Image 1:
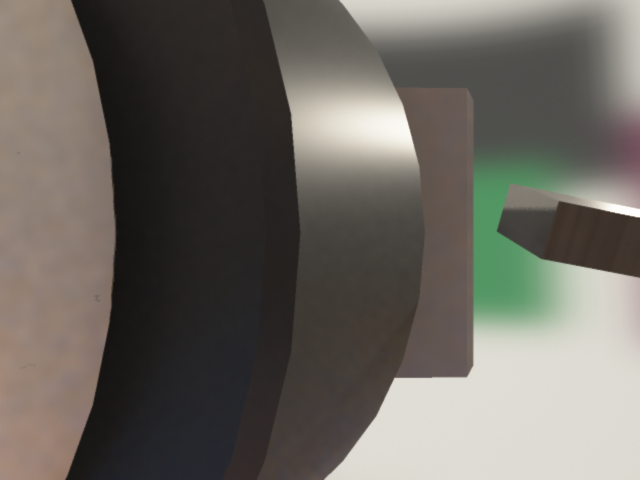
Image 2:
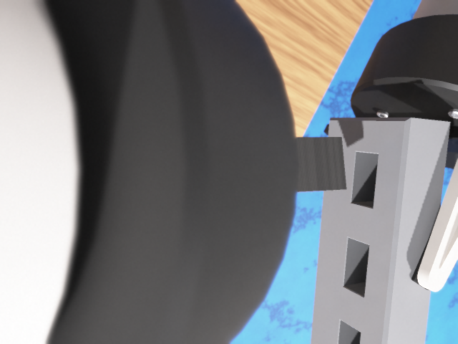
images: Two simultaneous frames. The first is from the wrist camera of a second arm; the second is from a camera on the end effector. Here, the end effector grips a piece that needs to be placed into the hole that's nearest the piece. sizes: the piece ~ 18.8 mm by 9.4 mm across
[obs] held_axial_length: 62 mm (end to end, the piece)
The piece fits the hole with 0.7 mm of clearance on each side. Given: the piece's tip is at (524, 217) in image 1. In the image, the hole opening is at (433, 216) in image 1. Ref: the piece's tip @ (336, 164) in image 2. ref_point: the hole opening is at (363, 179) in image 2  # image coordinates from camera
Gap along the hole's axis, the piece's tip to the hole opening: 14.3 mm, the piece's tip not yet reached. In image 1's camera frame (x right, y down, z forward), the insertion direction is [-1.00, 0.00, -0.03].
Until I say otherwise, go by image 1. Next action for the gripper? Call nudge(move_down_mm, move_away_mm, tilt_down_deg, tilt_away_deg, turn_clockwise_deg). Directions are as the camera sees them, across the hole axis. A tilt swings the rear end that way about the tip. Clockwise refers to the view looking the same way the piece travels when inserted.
nudge(-0.3, 5.4, -11, -3, 13)
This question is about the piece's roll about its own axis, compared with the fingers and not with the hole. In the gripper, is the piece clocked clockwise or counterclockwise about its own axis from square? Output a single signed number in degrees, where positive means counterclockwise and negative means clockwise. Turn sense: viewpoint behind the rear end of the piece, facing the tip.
6
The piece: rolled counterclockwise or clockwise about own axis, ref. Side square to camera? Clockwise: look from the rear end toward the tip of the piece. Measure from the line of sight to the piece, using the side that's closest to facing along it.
Counterclockwise
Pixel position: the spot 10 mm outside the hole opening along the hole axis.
(488, 216)
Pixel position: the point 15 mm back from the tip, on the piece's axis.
(606, 234)
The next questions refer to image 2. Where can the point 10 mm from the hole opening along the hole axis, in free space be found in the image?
(344, 179)
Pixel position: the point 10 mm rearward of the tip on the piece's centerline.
(312, 165)
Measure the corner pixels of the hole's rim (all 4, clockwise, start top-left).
(355, 151), (377, 154), (372, 207), (350, 202)
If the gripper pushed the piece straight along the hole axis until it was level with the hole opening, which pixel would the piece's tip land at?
(364, 164)
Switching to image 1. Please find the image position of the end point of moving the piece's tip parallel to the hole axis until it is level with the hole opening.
(441, 217)
